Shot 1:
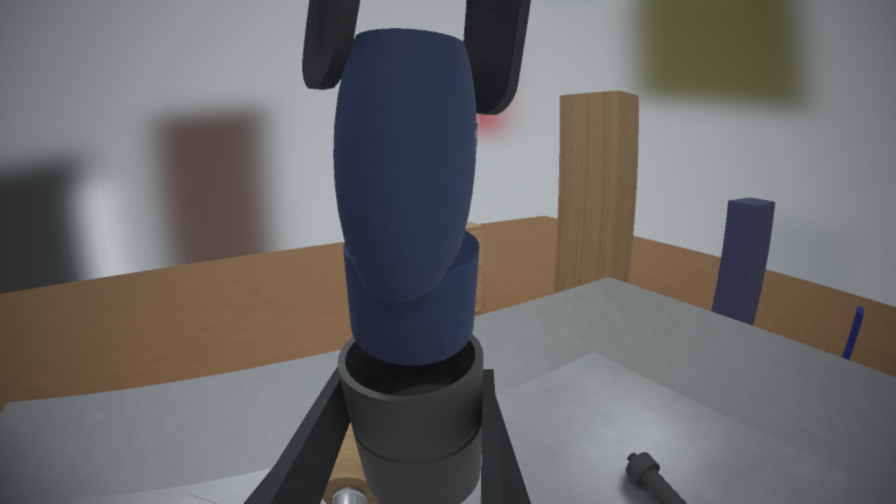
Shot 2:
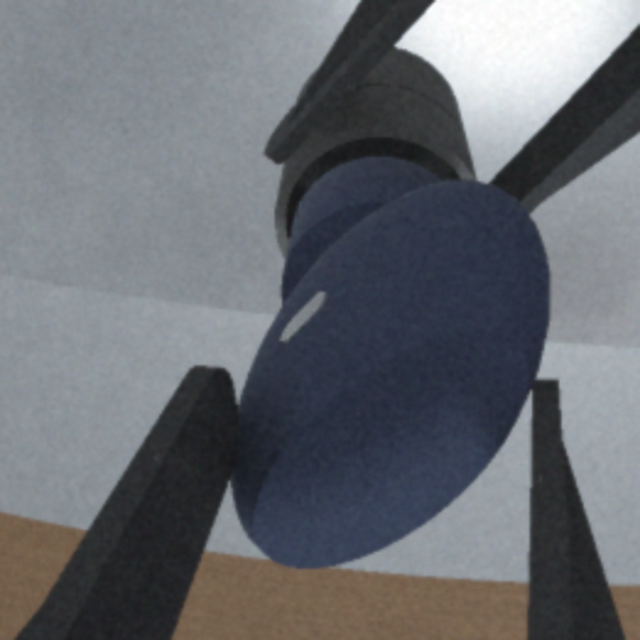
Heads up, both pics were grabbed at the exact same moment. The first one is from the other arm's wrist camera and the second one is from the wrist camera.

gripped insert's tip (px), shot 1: (412,327)
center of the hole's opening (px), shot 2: (379,224)
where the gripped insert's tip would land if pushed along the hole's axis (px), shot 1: (414,357)
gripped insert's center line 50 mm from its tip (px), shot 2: (382,379)
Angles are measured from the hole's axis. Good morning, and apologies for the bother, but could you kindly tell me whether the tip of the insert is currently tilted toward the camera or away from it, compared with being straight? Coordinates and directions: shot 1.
Away
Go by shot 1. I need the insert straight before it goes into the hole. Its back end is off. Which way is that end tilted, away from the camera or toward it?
Toward the camera.
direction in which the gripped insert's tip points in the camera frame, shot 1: [-0.03, 0.92, 0.40]
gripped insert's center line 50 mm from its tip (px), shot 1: (411,130)
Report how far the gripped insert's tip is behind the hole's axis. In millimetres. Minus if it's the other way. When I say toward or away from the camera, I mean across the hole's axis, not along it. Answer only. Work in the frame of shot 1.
-2
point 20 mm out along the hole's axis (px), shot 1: (404,288)
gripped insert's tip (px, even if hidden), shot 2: (379,236)
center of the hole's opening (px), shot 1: (409,353)
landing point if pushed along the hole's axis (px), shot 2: (378,213)
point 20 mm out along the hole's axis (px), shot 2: (381,277)
